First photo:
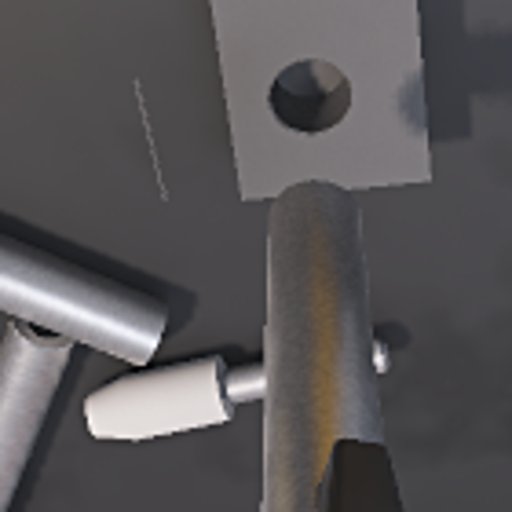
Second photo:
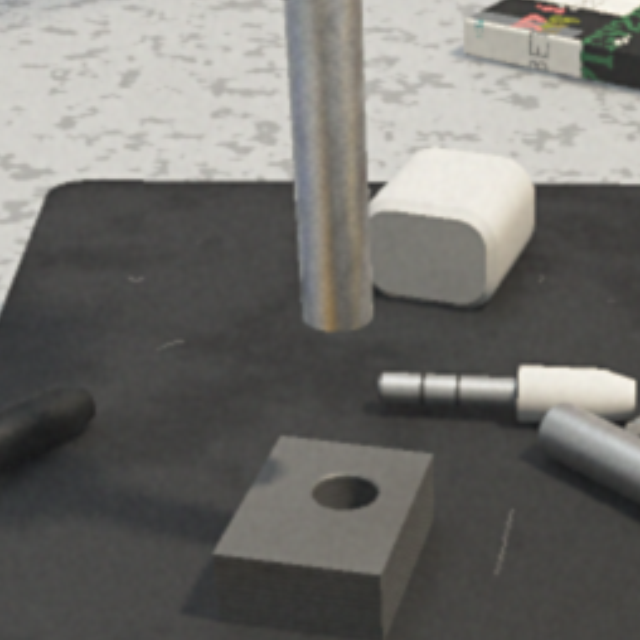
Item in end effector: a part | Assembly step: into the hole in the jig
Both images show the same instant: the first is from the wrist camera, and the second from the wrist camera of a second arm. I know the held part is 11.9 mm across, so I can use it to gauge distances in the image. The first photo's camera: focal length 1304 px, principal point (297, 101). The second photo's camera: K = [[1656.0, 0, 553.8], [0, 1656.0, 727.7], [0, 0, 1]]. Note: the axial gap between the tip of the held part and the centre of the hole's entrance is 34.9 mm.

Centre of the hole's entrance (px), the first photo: (311, 98)
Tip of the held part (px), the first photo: (314, 220)
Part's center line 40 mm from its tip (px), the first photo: (322, 432)
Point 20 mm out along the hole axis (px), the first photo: (313, 163)
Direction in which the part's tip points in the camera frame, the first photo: [-0.01, -0.45, 0.89]
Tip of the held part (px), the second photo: (337, 315)
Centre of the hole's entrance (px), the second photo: (345, 491)
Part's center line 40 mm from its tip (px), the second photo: (326, 77)
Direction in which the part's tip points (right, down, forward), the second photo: [-0.04, 0.77, 0.64]
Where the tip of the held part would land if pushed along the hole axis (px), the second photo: (346, 491)
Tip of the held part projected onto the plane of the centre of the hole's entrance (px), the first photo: (309, 98)
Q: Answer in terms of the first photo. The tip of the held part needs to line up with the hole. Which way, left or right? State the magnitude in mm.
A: Right, 0.2 mm
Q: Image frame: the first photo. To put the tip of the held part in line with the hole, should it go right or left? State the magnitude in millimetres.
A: Right, 0.2 mm
